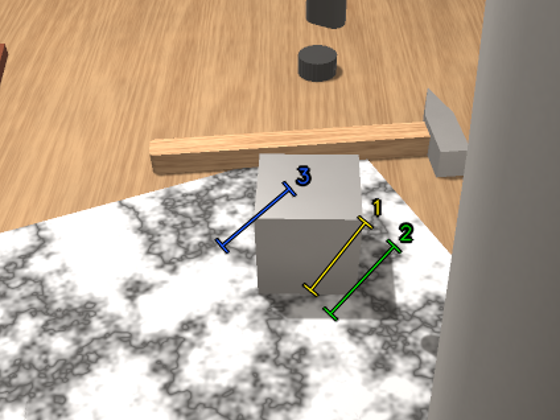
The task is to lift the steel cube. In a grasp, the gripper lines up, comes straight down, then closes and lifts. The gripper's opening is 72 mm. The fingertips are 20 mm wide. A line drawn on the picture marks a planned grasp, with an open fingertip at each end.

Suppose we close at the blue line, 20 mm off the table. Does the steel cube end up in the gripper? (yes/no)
no
